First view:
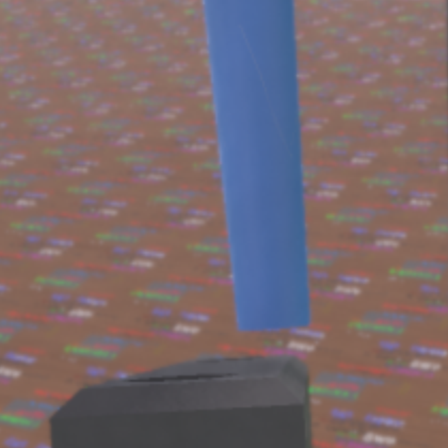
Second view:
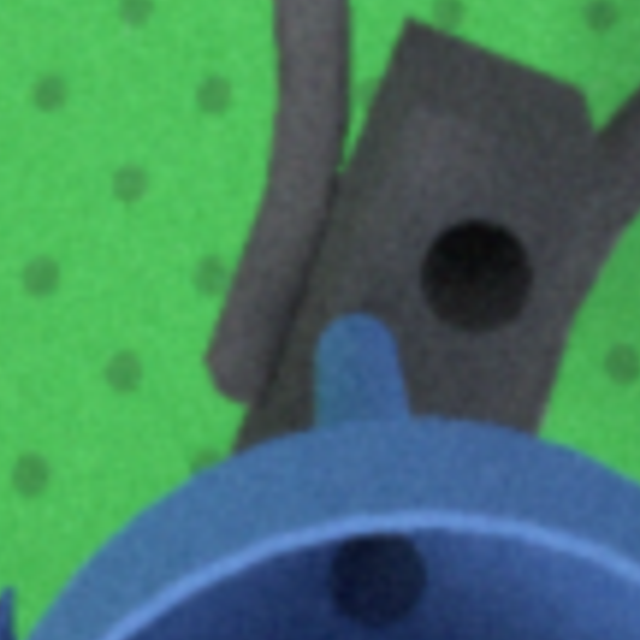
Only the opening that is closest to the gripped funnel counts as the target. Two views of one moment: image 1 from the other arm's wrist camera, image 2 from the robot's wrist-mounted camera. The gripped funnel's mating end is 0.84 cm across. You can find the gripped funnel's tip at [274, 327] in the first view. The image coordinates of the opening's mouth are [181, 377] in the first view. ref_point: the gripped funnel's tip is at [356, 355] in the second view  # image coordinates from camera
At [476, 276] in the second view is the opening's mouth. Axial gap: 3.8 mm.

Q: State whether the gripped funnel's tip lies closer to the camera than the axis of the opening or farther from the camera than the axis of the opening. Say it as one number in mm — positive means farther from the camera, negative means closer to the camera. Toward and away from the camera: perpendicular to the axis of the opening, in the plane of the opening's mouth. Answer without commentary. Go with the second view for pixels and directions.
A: +4.1

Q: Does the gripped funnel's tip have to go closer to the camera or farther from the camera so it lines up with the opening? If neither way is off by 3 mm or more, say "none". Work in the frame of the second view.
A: Closer

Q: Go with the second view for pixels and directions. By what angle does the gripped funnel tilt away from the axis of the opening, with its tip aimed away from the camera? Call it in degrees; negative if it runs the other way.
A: +2

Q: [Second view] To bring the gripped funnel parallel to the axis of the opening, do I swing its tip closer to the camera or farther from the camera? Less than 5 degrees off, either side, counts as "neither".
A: neither

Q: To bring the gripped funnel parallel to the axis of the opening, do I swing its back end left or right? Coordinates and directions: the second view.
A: Left

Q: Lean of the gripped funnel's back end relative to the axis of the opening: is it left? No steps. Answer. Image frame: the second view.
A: No
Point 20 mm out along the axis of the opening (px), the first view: [166, 140]
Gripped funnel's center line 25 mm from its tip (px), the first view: [252, 53]
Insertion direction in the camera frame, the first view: [0.06, 1.00, 0.03]
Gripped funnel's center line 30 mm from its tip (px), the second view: [374, 547]
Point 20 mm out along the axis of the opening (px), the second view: [493, 392]
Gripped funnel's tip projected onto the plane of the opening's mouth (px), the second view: [356, 333]
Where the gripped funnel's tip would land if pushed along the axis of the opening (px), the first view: [276, 368]

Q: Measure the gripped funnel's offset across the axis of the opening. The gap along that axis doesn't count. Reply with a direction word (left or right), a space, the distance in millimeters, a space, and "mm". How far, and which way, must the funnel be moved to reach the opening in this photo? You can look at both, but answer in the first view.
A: left 8.5 mm
